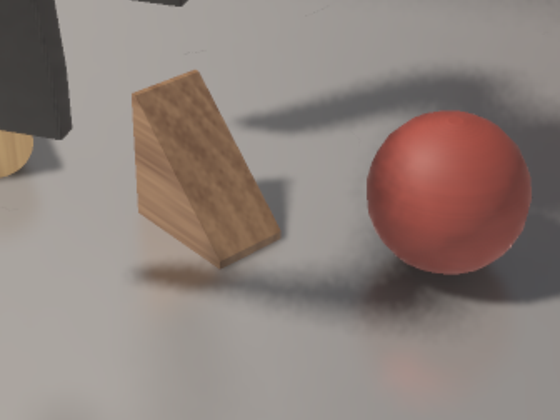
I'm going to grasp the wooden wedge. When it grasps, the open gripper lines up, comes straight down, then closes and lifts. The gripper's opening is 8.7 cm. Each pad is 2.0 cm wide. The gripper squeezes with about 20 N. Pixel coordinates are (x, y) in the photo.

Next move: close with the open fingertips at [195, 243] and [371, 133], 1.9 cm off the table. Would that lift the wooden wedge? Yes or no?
No
